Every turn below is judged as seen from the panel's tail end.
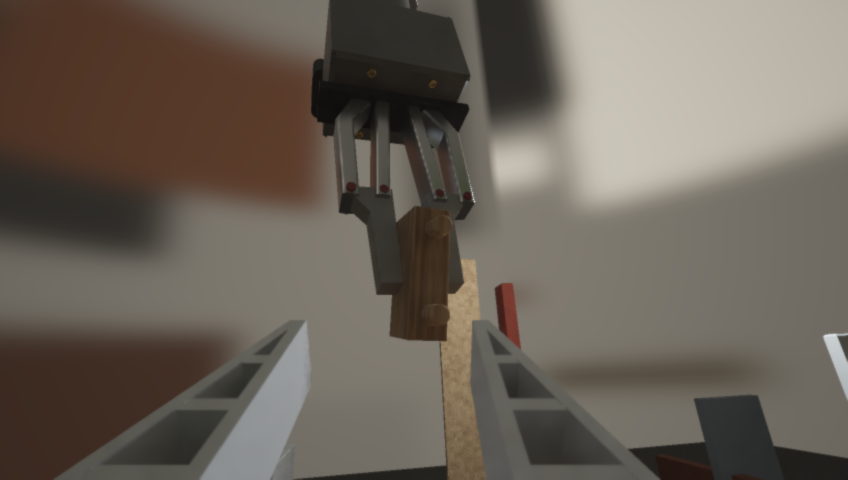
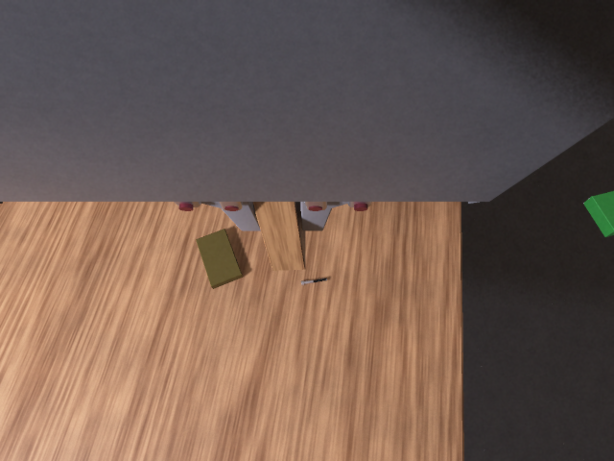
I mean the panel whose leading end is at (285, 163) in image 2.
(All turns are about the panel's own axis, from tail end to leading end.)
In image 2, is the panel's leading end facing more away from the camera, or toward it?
Away

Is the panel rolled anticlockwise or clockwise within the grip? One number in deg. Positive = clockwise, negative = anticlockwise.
-4
